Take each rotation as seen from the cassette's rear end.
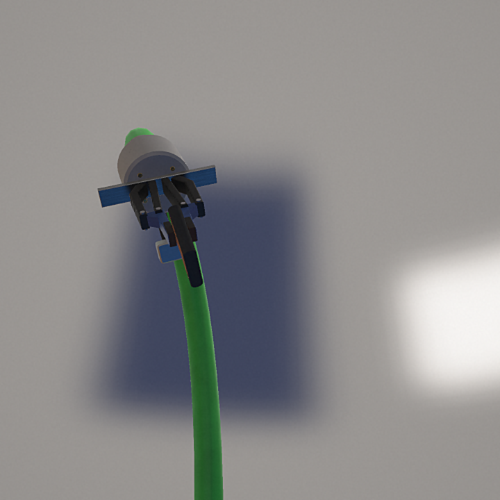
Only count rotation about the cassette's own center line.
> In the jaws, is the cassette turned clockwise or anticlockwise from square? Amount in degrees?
6° clockwise
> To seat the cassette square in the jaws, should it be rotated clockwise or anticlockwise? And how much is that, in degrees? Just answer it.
6° anticlockwise
